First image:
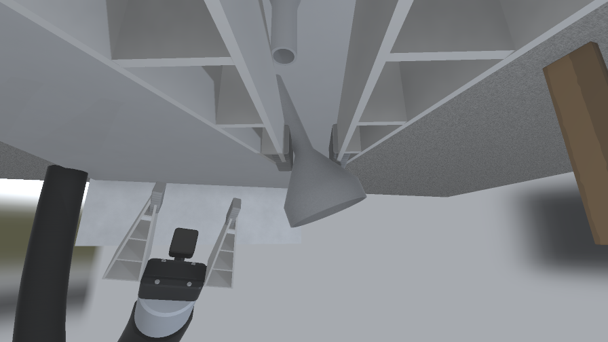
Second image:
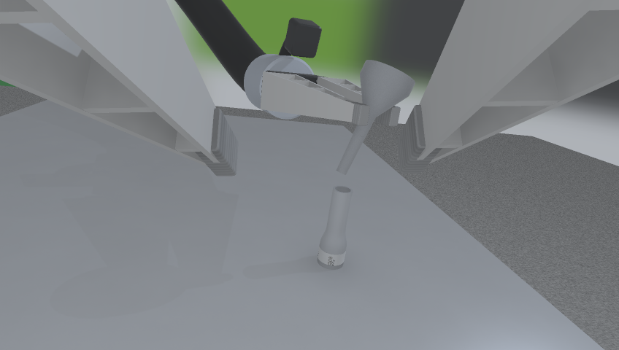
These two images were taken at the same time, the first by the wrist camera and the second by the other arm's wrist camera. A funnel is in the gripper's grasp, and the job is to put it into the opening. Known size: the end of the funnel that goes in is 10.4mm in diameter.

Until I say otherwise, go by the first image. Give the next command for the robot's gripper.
Swing the funnel's back end 20° left and 4° away from the camera, pivoting on its tip. Move the funnel 5.0 mm right and 1.8 mm towards the camera. Then slide it straight in.
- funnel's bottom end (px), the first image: (274, 79)
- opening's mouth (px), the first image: (283, 56)
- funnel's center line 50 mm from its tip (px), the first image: (305, 154)
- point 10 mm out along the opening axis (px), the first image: (283, 71)
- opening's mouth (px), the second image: (342, 189)
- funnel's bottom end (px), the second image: (341, 172)
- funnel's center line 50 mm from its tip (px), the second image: (370, 113)
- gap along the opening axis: 14.8 mm
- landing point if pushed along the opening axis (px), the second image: (338, 190)
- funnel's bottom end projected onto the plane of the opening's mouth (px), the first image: (275, 58)
